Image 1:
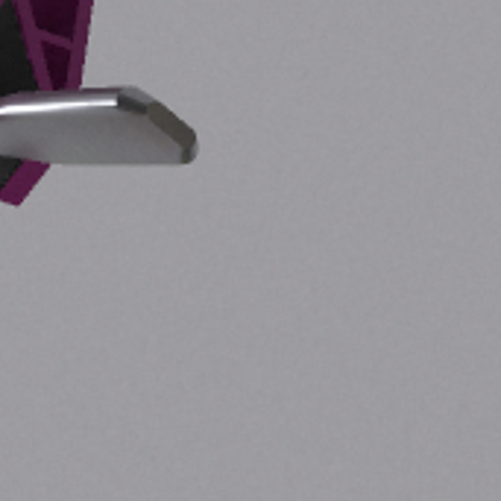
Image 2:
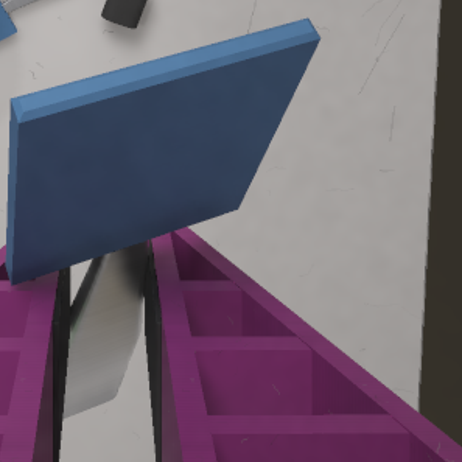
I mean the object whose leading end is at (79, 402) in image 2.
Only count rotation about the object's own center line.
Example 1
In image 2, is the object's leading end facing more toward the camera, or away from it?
away

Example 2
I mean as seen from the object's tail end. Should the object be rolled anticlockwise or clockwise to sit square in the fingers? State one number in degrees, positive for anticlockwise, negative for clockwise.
-20
